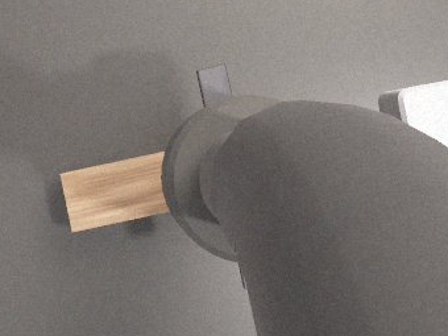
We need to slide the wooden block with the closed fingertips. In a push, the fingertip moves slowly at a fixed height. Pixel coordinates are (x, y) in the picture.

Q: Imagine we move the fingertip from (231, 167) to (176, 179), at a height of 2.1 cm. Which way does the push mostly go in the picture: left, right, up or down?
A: left

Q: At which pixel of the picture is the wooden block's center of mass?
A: (126, 189)

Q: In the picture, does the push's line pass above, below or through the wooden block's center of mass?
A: Through it

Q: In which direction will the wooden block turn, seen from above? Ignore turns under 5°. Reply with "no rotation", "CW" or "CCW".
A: no rotation
